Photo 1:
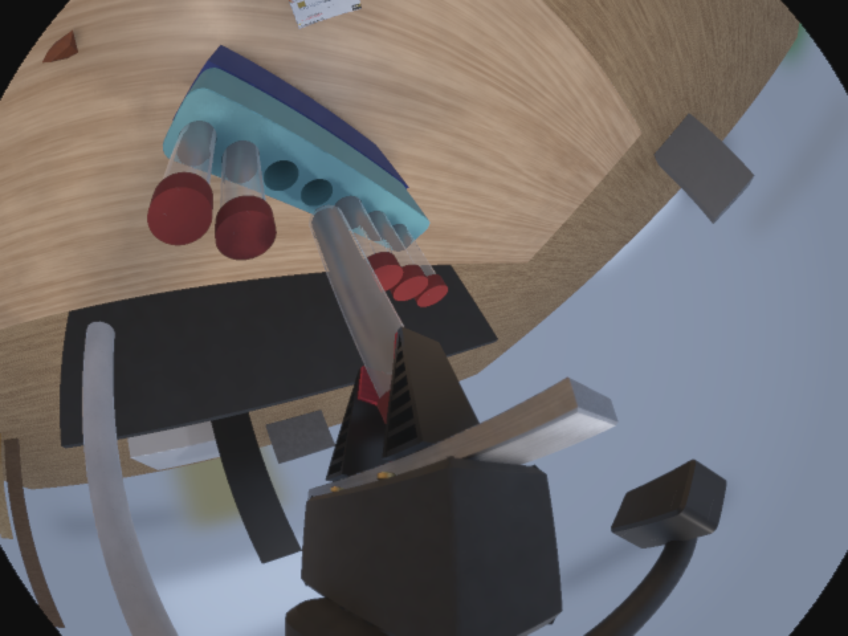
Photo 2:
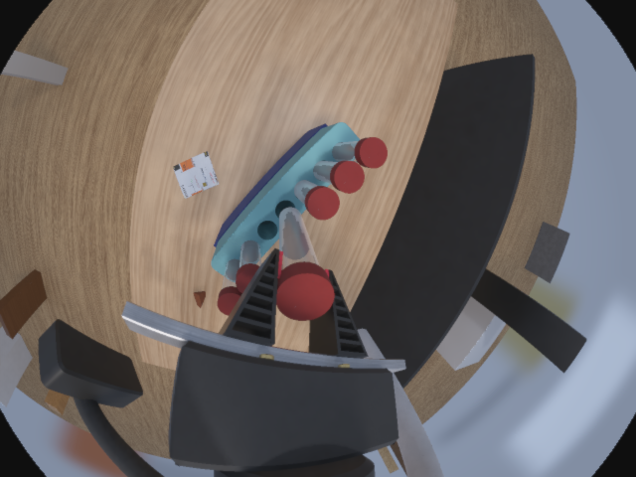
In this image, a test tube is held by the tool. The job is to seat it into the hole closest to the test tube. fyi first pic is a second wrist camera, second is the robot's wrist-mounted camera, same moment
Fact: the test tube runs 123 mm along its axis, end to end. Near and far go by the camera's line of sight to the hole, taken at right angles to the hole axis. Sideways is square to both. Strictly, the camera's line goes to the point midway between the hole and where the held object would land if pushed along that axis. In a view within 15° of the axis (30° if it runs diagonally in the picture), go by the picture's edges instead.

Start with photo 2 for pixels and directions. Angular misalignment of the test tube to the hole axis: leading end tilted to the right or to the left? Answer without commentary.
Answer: Right
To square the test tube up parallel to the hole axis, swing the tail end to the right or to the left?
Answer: Right
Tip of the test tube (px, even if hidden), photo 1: (325, 219)
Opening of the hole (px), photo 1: (316, 192)
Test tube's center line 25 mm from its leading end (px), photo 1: (336, 244)
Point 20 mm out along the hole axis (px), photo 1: (323, 210)
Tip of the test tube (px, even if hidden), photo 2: (290, 218)
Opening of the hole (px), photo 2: (285, 210)
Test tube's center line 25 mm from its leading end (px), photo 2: (291, 226)
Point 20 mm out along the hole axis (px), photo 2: (288, 215)
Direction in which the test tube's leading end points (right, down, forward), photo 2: [-0.17, -0.37, 0.91]
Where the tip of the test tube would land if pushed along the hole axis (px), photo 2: (286, 211)
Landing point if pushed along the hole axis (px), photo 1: (315, 193)
